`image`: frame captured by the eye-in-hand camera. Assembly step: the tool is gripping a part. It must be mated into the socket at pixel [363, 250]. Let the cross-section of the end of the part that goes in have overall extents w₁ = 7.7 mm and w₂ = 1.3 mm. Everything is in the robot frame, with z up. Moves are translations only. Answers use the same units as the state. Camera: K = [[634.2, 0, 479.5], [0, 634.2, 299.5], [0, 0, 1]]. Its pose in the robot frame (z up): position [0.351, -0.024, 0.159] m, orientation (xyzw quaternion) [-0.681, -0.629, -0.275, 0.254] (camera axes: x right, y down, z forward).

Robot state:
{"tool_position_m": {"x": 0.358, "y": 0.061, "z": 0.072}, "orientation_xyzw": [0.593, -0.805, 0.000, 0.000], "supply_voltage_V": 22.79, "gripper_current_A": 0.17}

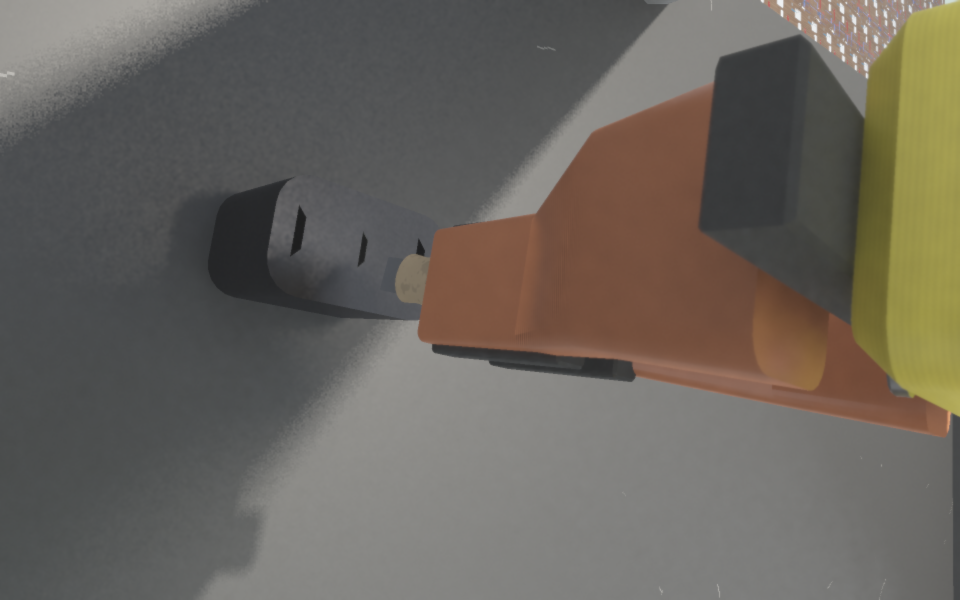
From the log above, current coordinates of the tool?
{"x": 0.358, "y": 0.061, "z": 0.072}

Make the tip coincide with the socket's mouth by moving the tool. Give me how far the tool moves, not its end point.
{"x": -0.006, "y": 0.001, "z": -0.010}
